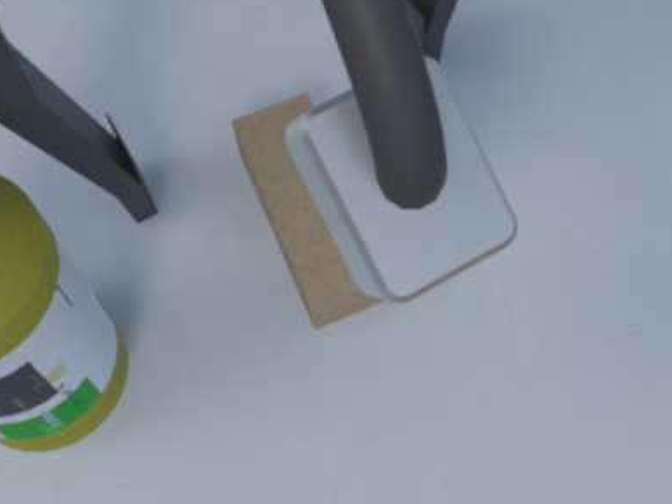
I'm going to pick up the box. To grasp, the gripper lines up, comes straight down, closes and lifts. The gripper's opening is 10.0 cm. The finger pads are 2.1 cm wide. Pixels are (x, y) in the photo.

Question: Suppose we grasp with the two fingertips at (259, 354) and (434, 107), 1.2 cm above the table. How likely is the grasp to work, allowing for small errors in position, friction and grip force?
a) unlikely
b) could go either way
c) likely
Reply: c
